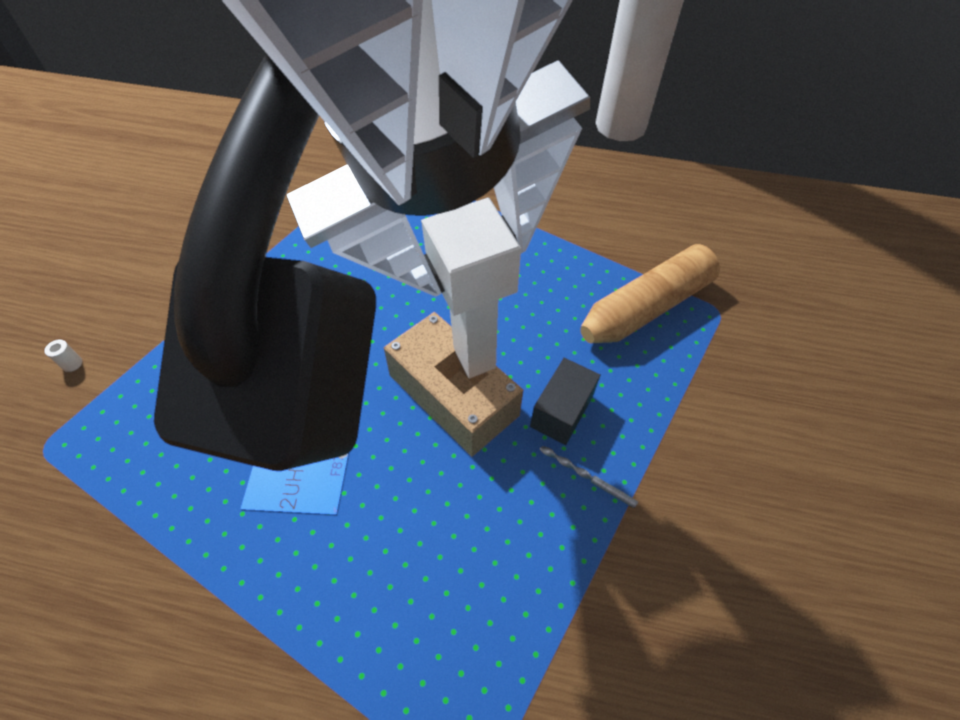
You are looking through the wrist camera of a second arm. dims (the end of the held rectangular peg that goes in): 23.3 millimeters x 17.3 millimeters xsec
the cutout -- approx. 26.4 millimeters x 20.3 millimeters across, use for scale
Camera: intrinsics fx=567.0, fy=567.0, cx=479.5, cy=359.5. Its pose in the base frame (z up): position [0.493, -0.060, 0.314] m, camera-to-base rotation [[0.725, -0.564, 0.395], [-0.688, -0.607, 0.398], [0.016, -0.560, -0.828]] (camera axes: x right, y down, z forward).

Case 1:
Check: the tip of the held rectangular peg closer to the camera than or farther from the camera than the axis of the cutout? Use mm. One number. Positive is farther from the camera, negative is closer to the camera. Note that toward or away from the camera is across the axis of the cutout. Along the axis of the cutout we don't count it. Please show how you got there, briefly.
Bottom at (474, 357), cutout at (461, 370)
Gap along the axis ≈ 2.1 mm
Pushed straight in, it lands at (474, 359)
Its miss has a component of 10.4 px farther from the camera
Scale that way ≈ 1.4 px/mm
Offset = 10.4 / 1.4 = 7.4 mm
Final answer: 7.4
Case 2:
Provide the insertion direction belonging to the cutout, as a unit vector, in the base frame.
[0.00, 0.00, -1.00]
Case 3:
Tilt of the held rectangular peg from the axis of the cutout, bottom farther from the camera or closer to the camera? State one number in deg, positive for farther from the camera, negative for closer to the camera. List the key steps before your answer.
If it were straight, the held rectangular peg would be seen about 34° from end-on
It's seen about 30° from end-on
Its top leans 34 - 30 = 4° closer to the camera, so its bottom points farther from the camera
Final answer: 4
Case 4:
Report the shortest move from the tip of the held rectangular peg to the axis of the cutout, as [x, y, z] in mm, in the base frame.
[-10.8, -0.1, 0.0]
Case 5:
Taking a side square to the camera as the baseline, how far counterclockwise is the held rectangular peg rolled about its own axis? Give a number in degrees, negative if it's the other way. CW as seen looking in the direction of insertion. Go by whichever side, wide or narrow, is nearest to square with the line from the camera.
22
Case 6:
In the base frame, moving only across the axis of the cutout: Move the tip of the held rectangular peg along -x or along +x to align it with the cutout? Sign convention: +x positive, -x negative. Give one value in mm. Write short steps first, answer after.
Move right ≈ -7.8 mm, along [0.74, -0.68, 0.00]
Move farther from the camera ≈ -7.4 mm, along [0.68, 0.74, 0.00]
x: -7.8 × 0.74 + -7.4 × 0.68 = -10.8 mm
Final answer: -10.8
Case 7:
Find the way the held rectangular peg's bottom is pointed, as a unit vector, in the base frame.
[0.07, 0.04, -1.00]
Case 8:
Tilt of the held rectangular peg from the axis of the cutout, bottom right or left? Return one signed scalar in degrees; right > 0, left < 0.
1
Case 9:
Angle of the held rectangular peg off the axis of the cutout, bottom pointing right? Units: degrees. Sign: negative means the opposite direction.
1
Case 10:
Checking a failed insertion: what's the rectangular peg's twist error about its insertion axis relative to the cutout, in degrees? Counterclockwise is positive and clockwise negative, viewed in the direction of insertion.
-19°
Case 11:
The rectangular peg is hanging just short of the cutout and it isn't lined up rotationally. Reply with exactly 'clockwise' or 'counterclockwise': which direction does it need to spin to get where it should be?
counterclockwise
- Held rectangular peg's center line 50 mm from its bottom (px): (472, 309)
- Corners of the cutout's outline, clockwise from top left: (433, 366), (459, 347), (489, 374), (463, 394)
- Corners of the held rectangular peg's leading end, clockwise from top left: (454, 348), (479, 338), (494, 367), (469, 377)
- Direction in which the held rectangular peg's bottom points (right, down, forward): [0.01, 0.50, 0.87]
